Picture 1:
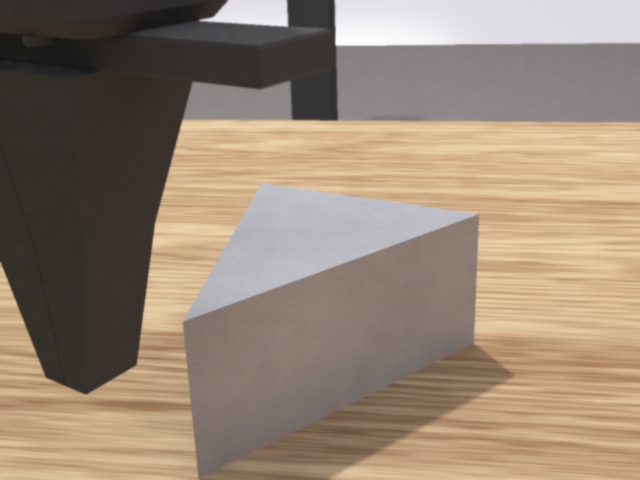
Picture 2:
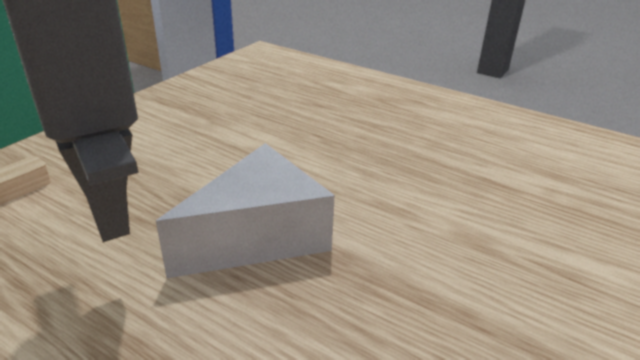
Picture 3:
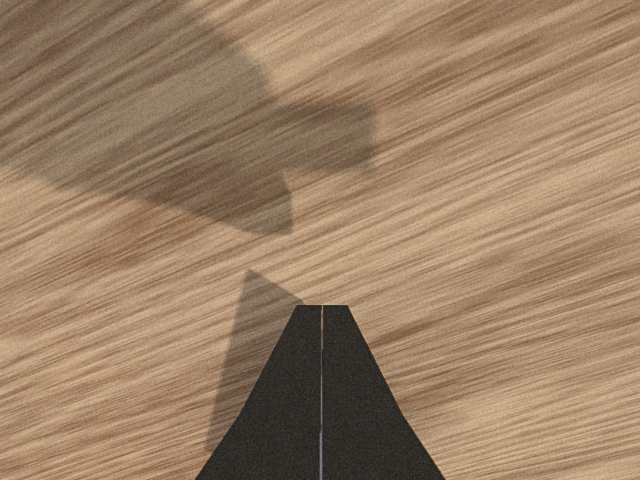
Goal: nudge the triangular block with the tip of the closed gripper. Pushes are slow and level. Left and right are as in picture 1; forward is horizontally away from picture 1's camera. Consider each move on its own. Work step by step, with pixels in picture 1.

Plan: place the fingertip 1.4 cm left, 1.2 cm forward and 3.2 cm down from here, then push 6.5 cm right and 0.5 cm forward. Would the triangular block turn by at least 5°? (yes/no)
Center of mass: (318, 298)
Path: (62, 467) to (335, 446)
Looking along the push, its line passes 4.9 cm right of the center of mass.
Pushing on the right turns it counterclockwise.
Answer: yes

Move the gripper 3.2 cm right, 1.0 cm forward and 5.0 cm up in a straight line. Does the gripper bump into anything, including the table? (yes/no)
Path of the gripper's tip: (92, 375) to (233, 123)
Height above the table: 3.6 cm to 8.7 cm
Nothing is in the way.
Answer: no

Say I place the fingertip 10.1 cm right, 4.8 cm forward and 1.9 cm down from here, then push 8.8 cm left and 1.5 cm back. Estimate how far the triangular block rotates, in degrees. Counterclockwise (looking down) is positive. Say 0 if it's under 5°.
Center of mass: (318, 298)
Path: (521, 335) to (183, 372)
Looking along the push, its line passes 2.7 cm left of the center of mass.
Pushing on the left turns it clockwise.
Answer: -25

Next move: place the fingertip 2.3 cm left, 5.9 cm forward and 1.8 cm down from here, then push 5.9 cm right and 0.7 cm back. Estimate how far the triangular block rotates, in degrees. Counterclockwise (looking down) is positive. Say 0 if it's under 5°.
Center of mass: (318, 298)
Path: (69, 323) to (276, 329)
Looking along the push, its line passes 1.5 cm right of the center of mass.
Pushing on the right turns it counterclockwise.
Answer: 27

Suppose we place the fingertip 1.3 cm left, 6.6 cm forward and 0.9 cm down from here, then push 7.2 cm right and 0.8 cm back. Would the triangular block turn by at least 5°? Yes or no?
Center of mass: (318, 298)
Path: (108, 284) to (363, 289)
Looking along the push, its line passes 0.7 cm right of the center of mass.
Pushing on the right turns it counterclockwise.
Answer: Yes

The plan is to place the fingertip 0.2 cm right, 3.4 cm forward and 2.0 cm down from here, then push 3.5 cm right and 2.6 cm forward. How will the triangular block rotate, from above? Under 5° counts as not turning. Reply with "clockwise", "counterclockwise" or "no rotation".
Center of mass: (318, 298)
Path: (142, 373) to (284, 323)
The line of the push goes through the center of mass.
The fingertip meets that side 42° from head-on, so it slides along it, and the force ends up right of the center of mass.
That turns it counterclockwise.
Answer: counterclockwise
